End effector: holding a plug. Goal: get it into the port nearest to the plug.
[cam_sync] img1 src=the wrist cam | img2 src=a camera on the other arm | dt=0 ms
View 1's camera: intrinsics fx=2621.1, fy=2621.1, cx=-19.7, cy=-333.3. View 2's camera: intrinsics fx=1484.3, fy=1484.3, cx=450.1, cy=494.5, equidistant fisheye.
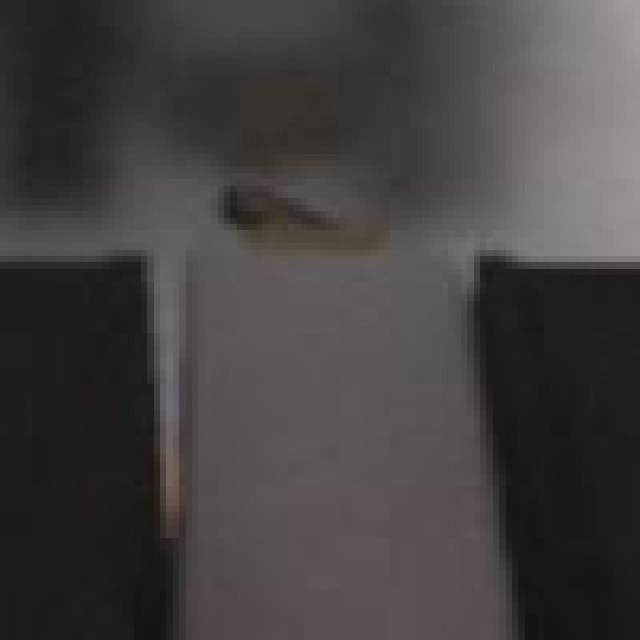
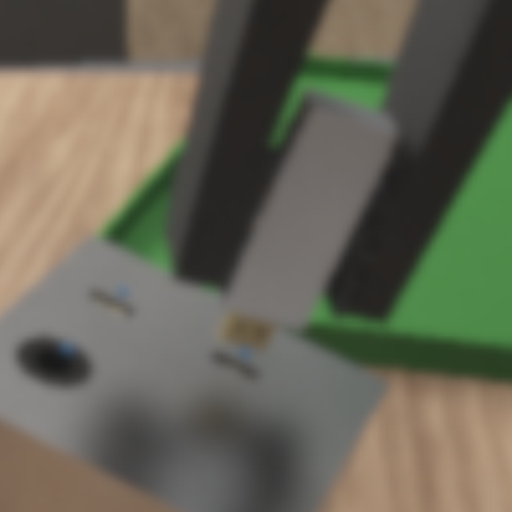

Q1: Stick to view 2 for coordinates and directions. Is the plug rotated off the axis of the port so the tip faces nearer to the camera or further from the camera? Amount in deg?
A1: nearer, 6°

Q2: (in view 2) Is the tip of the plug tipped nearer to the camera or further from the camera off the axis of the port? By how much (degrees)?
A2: nearer, 6°

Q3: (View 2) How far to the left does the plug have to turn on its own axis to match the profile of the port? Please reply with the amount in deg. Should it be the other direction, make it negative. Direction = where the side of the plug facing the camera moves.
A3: 28

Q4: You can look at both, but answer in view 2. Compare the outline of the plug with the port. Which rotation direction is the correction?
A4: Clockwise

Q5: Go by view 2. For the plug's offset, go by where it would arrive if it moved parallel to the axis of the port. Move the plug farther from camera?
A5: Yes

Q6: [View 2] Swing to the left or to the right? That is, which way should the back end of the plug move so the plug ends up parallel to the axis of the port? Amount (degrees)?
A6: left, 3°

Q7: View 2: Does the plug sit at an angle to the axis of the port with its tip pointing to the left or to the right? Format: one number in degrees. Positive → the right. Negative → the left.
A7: -3
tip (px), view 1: (319, 244)
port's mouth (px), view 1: (288, 226)
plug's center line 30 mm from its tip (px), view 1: (336, 604)
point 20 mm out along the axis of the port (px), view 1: (327, 408)
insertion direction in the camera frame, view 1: [0.02, -0.26, 0.97]
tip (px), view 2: (241, 343)
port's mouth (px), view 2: (235, 365)
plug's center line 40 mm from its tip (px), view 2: (344, 124)
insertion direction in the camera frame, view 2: [-0.39, 0.72, 0.57]
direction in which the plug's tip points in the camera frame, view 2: [-0.44, 0.76, 0.48]
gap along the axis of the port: 6 mm
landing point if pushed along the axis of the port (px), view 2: (229, 371)
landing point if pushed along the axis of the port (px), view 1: (308, 196)
